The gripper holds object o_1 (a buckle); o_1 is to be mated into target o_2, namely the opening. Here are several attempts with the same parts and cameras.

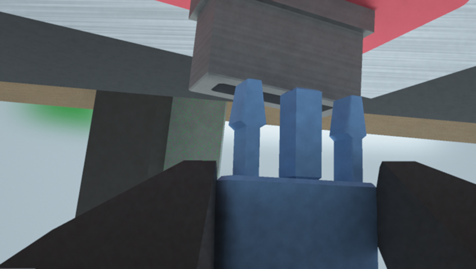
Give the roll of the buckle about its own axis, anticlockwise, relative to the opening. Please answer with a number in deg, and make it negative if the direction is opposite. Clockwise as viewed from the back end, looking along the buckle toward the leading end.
-1
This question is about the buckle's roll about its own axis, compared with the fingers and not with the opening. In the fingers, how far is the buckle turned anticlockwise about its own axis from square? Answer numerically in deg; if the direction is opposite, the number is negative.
-23
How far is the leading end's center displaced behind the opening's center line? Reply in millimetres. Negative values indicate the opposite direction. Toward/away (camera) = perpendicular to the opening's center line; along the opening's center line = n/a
-13.2
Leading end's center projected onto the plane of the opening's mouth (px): (301, 84)

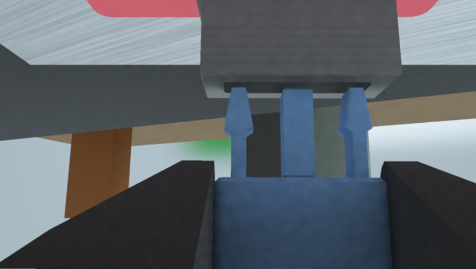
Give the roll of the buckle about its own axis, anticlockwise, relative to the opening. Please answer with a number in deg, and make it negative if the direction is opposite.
0
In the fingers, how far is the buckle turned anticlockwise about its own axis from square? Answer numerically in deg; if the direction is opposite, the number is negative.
0
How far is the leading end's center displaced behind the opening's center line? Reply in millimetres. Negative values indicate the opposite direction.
0.0
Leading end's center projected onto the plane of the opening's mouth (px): (295, 87)

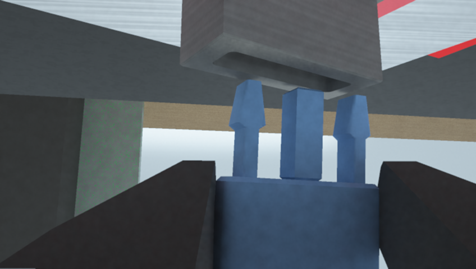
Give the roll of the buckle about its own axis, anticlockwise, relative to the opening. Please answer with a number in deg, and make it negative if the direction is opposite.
14
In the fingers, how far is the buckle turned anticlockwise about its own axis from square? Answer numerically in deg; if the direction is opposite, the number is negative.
-20
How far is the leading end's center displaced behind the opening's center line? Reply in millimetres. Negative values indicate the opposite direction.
5.4
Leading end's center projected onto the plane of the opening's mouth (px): (302, 82)
